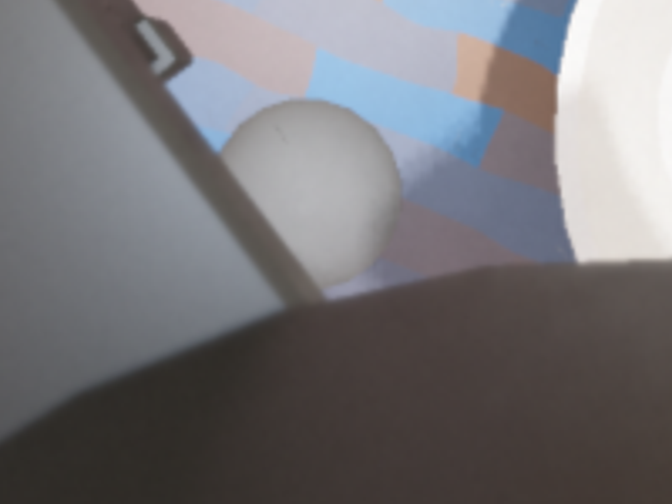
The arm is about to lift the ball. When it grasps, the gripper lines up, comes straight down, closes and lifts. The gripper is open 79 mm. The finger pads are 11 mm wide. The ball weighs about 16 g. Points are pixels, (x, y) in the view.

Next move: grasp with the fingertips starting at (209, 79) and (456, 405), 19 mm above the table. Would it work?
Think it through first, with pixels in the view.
Way in: clear.
The fingers overlap it by 18 mm from their tips.
Width at the pads: 35 mm
Once gripped, the pads press on it head-on.
Weight: about 16 g
Center of mass: (305, 193), 1 mm horizontally from the middle of where it's gripped
The pads can hold that.
Answer: Yes
